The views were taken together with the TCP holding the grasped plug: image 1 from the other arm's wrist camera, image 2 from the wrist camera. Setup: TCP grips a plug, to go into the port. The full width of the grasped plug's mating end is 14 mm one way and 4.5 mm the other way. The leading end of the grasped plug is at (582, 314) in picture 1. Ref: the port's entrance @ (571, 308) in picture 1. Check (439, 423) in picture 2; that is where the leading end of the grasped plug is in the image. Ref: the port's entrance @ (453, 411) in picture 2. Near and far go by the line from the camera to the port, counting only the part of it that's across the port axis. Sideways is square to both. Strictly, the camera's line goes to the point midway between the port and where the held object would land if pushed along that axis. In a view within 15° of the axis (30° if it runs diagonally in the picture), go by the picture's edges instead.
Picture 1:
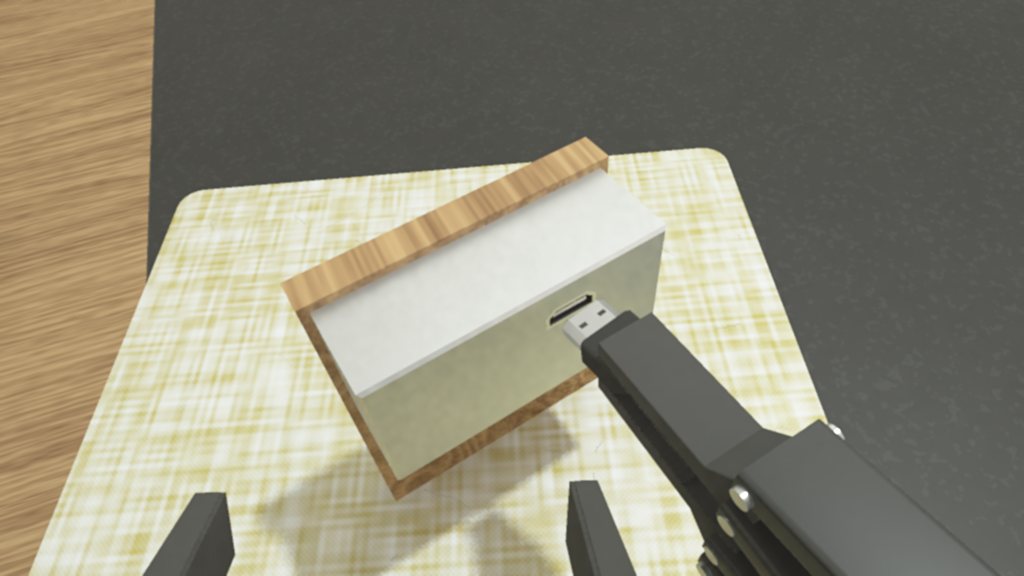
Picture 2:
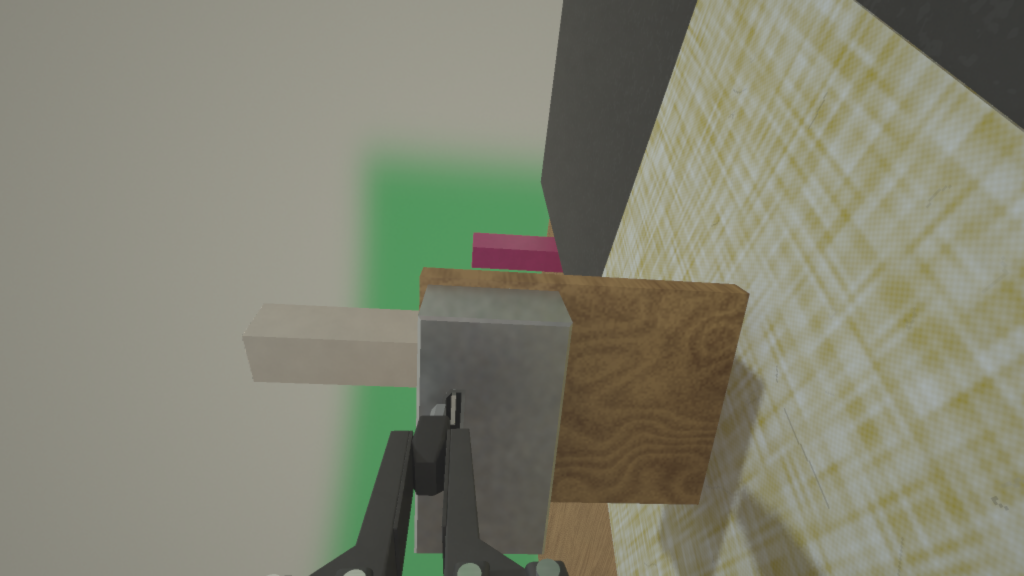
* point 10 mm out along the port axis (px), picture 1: (593, 332)
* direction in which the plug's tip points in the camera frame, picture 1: [-0.58, -0.57, 0.59]
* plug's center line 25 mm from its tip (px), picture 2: (427, 473)
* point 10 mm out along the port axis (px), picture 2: (451, 429)
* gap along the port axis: 6.0 mm
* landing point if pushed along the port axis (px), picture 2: (440, 412)
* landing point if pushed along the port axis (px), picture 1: (569, 300)
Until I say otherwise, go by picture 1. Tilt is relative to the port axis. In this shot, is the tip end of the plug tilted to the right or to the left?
It's tilted to the left.
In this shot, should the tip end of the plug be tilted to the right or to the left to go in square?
It should be tilted to the right.
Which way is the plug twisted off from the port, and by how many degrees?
Counterclockwise, 3°
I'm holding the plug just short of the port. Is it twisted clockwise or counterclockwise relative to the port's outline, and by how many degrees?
Counterclockwise, 3 degrees.
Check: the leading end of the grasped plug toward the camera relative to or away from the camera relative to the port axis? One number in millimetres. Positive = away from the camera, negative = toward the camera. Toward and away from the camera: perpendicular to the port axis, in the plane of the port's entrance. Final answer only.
-4.0
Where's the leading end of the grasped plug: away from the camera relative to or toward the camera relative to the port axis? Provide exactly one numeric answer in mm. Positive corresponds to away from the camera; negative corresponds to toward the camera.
-4.0
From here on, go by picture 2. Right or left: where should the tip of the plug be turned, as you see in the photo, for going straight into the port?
left
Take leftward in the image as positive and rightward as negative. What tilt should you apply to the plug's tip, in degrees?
3°
